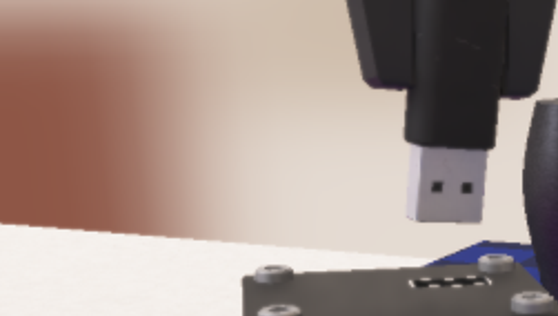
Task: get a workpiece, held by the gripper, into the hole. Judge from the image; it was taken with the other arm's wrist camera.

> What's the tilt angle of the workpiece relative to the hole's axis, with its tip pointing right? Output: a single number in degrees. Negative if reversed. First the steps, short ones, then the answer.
Tip at (443, 220)
30 mm back along its center line: (459, 27)
If it were straight, that would be at (437, 26)
The difference has a component of 21.8 px right
At about 6.4 px/mm, that's 21.8 / 6.4 = 3.4 mm
Its tail end leans asin(3.4 / 30) = 7° that way, so its tip points left
Answer: -7

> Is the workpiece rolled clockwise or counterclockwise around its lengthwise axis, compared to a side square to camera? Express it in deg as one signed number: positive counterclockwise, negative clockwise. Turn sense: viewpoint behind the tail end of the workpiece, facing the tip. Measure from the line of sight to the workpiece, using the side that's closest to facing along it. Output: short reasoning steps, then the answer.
Across its tip, its midline runs from (410, 219) to (476, 221)
Square to the camera, that would run from (407, 216) to (479, 224)
So it's rolled about 25° counterclockwise
Answer: 25

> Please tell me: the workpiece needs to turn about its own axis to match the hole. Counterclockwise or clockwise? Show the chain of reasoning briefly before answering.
Across its tip, its midline runs from (410, 219) to (476, 221)
Matched to the hole, that would run from (407, 217) to (479, 223)
So it's rolled about 16° counterclockwise
Answer: clockwise

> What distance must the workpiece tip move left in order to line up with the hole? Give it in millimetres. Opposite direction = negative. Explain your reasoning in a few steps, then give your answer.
Tip at (443, 220), hole at (450, 282)
Gap along the axis ≈ 10.2 mm
Pushed straight in, it lands at (445, 282)
Its miss has a component of 4.5 px left
Scale that way ≈ 5.98 px/mm
Offset = 4.5 / 5.98 = 0.8 mm
Answer: -0.8
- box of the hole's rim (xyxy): [410, 277, 489, 287]
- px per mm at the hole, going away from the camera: 1.3
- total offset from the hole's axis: 0.8 mm
